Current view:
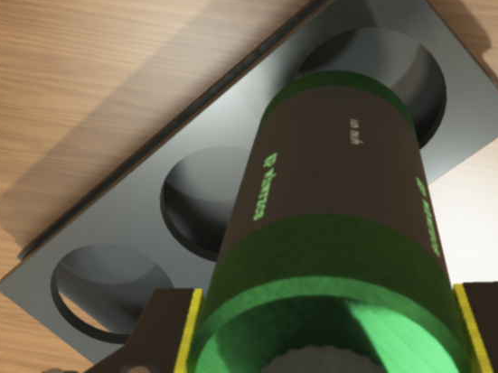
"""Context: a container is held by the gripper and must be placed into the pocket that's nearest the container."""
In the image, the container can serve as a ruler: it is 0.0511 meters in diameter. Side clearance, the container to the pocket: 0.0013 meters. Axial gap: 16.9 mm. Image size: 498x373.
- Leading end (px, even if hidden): (335, 140)
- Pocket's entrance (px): (368, 102)
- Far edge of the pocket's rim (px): (375, 168)
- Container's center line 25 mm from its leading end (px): (334, 180)
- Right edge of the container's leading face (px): (408, 133)
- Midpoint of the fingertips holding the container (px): (326, 304)
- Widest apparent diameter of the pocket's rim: 156 px
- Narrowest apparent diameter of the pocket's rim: 140 px
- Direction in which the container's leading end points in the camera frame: [0.11, -0.40, 0.91]
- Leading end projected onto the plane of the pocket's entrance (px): (334, 119)
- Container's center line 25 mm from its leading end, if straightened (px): (338, 180)
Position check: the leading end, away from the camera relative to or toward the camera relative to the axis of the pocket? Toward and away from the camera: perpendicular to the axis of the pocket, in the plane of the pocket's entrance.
Away
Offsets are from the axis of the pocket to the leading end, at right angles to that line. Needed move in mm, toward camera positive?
5.0 mm
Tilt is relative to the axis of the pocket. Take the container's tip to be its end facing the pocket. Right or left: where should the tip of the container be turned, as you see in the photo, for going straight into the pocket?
left
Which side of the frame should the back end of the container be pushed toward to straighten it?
Right
